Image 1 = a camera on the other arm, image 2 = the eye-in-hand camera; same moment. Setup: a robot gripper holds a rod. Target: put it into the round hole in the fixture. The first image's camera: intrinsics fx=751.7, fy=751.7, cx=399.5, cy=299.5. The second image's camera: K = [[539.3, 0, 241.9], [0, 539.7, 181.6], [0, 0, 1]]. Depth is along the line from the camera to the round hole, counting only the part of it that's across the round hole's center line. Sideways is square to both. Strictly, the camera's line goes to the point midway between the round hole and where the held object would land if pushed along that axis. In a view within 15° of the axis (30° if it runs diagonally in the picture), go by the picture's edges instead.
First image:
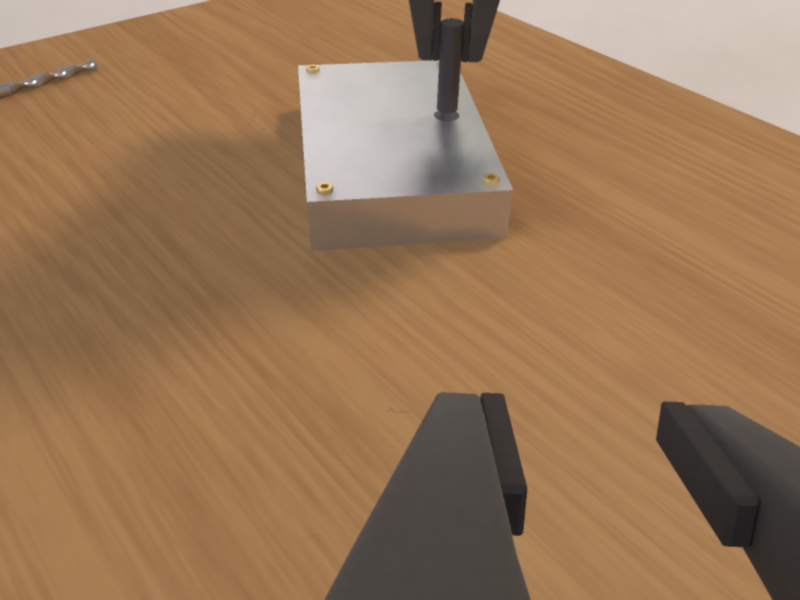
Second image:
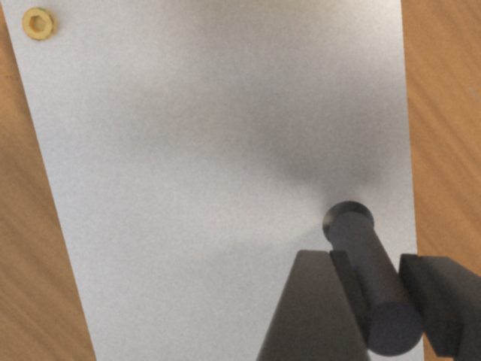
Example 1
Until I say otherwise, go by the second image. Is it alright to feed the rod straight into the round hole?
Yes. It's lined up and straight, so slide it straight in.
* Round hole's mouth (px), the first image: (446,115)
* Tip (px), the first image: (447,108)
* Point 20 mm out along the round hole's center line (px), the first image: (450,59)
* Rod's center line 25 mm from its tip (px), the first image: (451,37)
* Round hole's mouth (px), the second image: (348,225)
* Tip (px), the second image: (350,232)
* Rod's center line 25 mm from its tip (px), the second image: (382,307)
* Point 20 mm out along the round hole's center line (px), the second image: (370,278)
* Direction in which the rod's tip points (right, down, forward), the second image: [0.03, -0.29, 0.96]
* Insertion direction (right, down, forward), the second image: [0.03, -0.29, 0.96]
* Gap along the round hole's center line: 2.6 mm
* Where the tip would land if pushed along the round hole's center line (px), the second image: (348,226)
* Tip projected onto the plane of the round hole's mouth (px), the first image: (446,115)
